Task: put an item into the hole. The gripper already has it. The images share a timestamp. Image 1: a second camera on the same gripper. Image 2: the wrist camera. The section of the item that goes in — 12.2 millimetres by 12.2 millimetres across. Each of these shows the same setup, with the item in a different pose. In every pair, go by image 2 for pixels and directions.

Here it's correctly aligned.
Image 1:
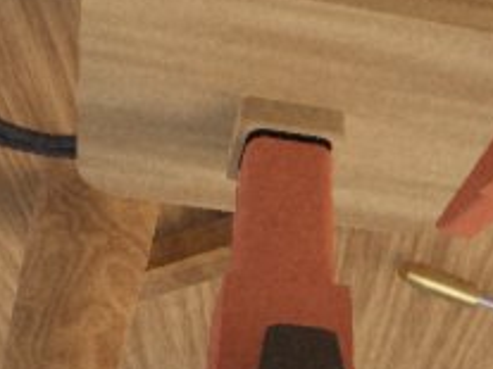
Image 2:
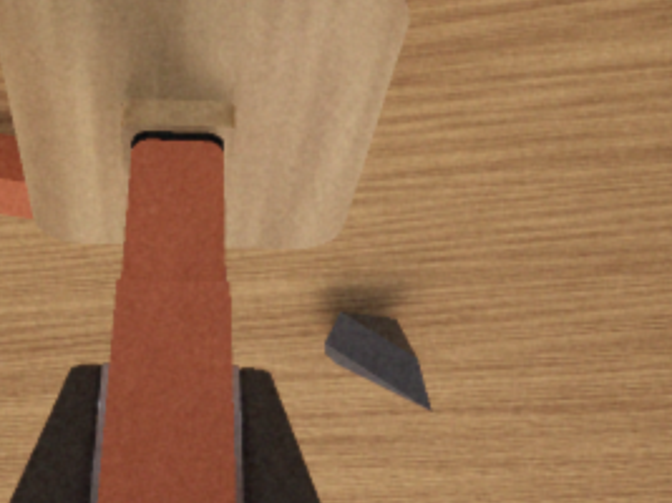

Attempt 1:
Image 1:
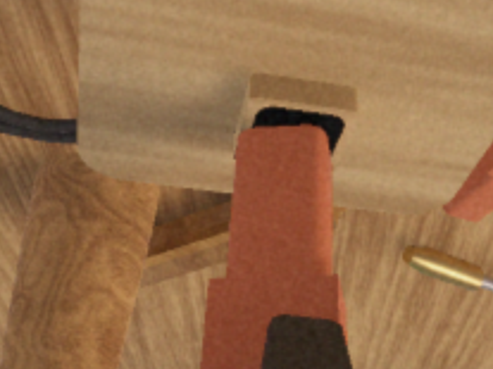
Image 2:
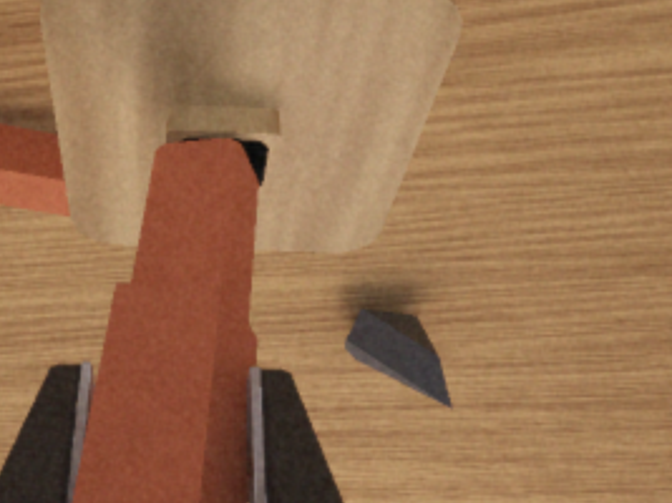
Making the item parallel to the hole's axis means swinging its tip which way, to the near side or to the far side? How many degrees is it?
0.0°
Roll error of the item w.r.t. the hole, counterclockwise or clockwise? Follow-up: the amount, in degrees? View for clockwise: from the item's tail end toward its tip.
20.0° counterclockwise
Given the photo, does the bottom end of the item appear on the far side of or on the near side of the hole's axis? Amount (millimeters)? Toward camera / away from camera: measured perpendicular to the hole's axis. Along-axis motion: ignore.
0.9 mm to the near side
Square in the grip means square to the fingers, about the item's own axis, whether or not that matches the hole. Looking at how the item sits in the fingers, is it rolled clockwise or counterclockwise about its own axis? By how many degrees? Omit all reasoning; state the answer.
20.1° counterclockwise

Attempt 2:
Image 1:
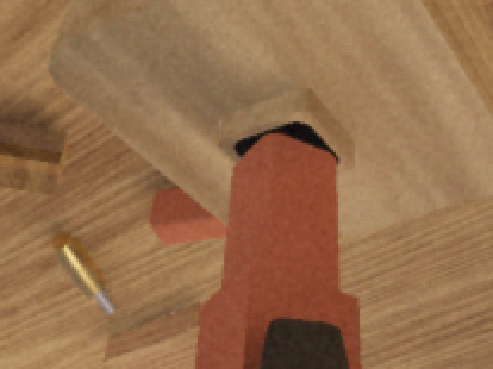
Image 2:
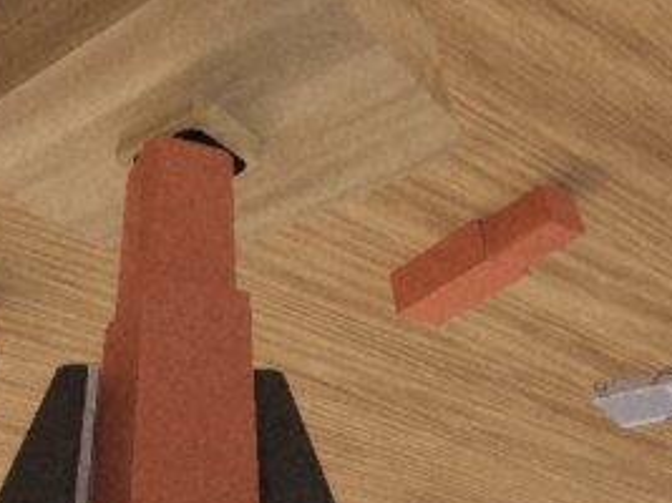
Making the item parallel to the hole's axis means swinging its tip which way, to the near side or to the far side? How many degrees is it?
0.0°
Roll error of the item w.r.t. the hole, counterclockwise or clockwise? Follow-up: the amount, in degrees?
28.3° counterclockwise
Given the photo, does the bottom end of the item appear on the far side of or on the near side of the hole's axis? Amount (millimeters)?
0.2 mm to the near side
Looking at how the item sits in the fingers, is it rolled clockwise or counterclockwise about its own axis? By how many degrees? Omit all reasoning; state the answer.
18.9° clockwise

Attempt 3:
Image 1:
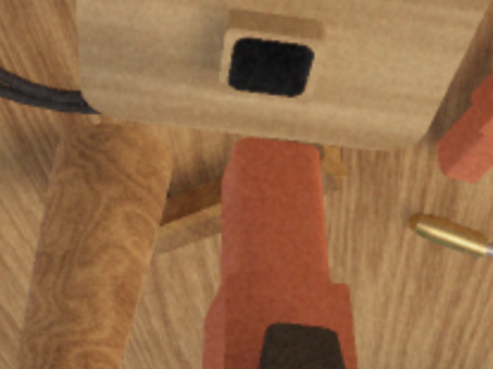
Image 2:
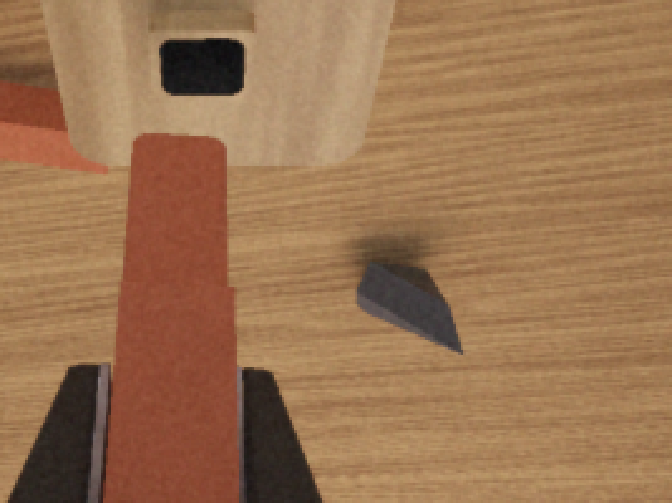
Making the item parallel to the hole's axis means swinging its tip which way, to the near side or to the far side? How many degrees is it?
4.2° to the far side
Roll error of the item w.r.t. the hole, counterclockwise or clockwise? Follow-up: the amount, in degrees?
6.5° clockwise
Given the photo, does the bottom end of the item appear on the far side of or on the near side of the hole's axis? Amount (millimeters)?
1.2 mm to the far side
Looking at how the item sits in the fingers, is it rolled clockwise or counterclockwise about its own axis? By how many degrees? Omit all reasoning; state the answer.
3.7° clockwise

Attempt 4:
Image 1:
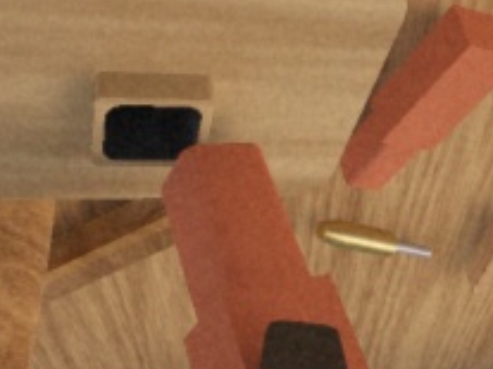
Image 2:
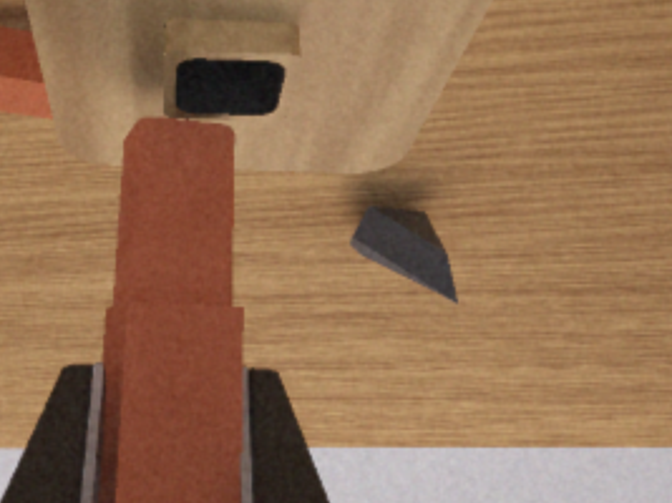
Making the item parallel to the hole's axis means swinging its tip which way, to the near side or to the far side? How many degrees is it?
12.4° to the far side
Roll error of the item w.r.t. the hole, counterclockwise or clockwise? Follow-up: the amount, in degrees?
13.2° clockwise
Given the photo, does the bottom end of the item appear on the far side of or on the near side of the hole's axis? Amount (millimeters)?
8.2 mm to the far side
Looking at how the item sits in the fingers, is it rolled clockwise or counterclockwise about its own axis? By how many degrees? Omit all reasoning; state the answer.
13.1° clockwise

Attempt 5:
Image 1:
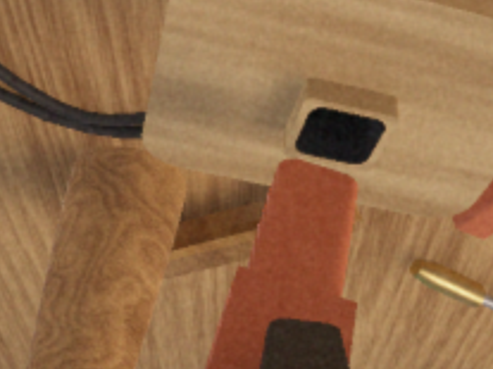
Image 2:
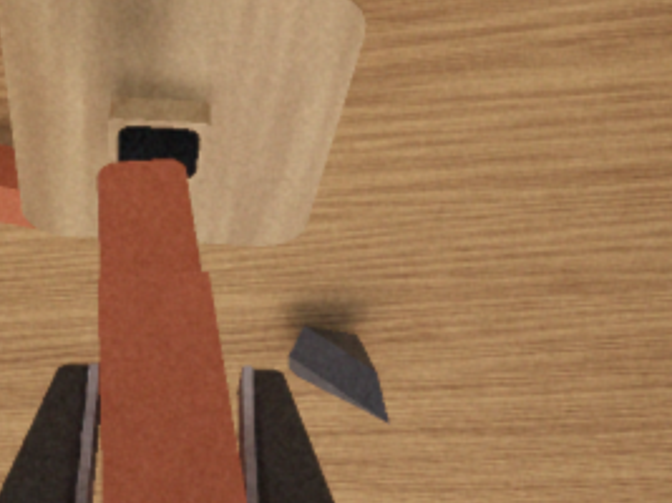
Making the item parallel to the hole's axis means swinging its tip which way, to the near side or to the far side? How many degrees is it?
8.7° to the near side
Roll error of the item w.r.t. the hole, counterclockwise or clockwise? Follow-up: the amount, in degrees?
1.5° counterclockwise
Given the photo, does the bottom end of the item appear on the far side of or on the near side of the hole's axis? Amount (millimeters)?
3.4 mm to the near side
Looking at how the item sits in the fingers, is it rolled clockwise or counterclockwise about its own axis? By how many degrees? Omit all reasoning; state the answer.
0.4° clockwise
